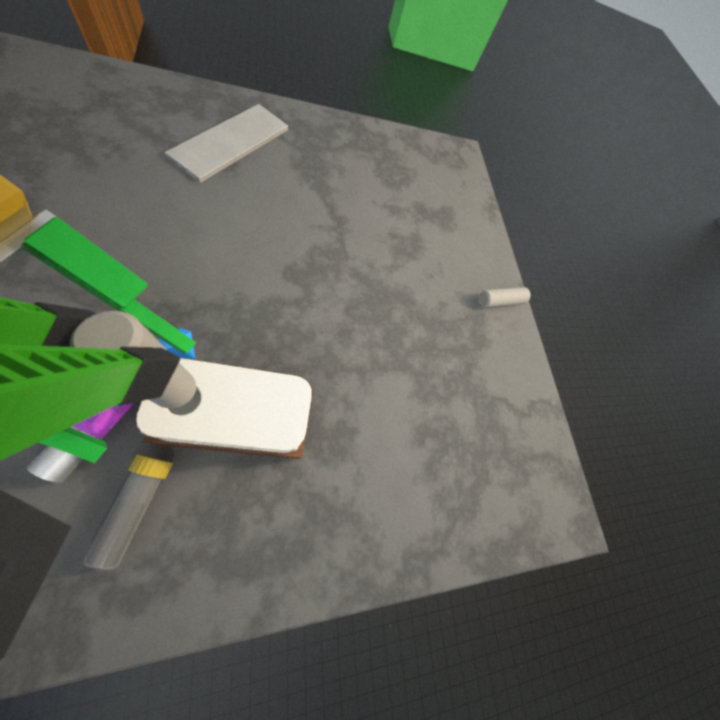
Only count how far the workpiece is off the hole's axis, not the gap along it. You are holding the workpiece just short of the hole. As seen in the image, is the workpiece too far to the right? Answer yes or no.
Yes
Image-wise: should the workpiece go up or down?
Up
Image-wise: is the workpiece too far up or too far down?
Too far down
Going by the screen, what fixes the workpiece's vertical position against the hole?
Bring it higher
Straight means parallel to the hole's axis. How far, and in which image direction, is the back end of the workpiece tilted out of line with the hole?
4° to the left
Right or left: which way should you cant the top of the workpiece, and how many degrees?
Right, 4 degrees
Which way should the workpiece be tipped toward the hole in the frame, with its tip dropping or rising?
rising
